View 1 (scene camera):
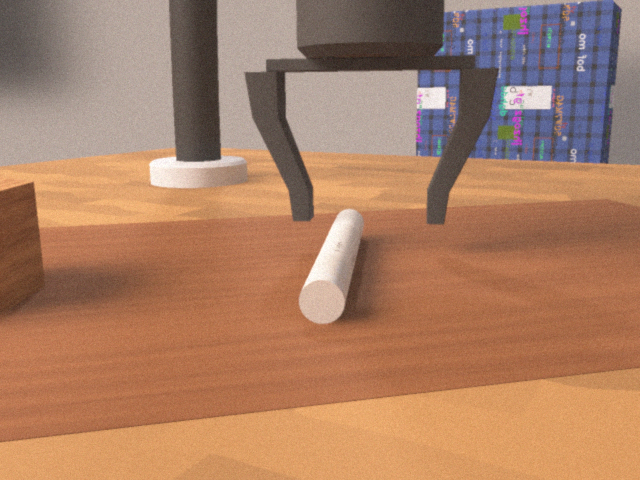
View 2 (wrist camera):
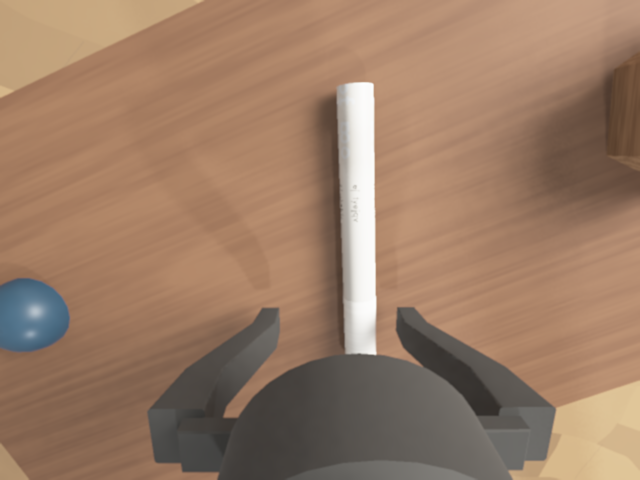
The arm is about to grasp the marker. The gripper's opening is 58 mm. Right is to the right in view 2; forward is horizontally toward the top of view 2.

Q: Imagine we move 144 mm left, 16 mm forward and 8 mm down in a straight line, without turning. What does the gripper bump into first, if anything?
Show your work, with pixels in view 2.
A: Path of the gripper's tip: [338, 319] to [52, 284]
Height above the table: 16 mm to 8 mm
After 15 mm, a finger hits the marker at [366, 327].
Answer: The marker
